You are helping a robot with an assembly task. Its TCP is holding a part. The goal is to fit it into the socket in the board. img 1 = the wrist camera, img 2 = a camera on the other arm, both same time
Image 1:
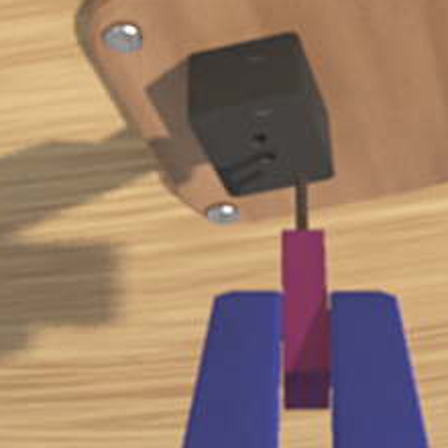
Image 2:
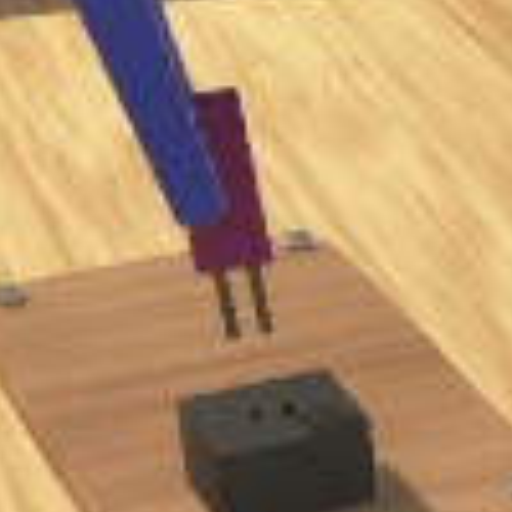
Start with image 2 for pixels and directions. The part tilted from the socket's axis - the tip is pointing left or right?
right
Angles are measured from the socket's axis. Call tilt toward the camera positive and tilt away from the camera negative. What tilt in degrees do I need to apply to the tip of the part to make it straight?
+3°
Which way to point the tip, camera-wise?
Toward the camera.
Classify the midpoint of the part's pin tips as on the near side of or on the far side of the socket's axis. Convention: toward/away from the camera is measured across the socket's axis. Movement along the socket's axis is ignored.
far side
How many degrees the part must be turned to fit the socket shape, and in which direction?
15° counterclockwise
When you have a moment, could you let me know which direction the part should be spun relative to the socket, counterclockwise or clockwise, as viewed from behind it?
Counterclockwise
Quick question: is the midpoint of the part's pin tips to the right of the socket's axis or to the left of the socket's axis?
left
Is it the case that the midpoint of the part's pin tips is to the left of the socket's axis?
yes
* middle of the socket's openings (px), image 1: (263, 148)
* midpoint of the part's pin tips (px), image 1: (300, 190)
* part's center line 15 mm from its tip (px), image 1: (304, 298)
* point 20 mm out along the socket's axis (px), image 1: (270, 294)
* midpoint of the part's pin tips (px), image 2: (250, 334)
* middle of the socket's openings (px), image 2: (273, 411)
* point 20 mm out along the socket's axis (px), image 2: (254, 237)
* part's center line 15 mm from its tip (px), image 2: (221, 205)
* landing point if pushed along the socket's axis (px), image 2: (257, 394)
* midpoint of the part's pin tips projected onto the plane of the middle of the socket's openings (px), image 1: (297, 140)
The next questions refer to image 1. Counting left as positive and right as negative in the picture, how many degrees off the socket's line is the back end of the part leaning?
2°
